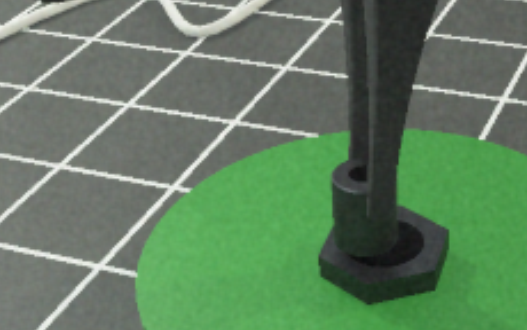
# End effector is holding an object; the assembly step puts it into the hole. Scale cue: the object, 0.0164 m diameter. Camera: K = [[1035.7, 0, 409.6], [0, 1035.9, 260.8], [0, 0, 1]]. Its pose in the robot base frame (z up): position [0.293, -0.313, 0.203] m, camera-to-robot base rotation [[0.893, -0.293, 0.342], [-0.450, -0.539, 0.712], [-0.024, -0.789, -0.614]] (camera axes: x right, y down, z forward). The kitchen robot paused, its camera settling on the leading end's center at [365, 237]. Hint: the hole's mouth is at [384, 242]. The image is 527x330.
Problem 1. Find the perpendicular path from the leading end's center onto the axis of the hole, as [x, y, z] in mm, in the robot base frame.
[4.8, -0.9, 0.0]
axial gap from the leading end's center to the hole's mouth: 3 mm
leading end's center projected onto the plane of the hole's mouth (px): [366, 245]
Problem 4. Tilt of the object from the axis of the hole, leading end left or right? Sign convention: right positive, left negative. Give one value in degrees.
-2
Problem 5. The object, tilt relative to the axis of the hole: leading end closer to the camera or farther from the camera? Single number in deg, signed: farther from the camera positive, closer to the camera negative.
0
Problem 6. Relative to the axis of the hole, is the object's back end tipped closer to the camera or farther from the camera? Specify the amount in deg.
0 degrees
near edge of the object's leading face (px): [366, 256]
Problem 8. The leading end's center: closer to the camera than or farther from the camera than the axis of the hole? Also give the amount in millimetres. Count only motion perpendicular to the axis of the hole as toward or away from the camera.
closer, 1 mm
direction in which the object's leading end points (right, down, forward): [-0.01, 0.80, 0.61]
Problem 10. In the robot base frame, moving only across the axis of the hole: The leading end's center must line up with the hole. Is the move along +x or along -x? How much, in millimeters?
+x, 5 mm
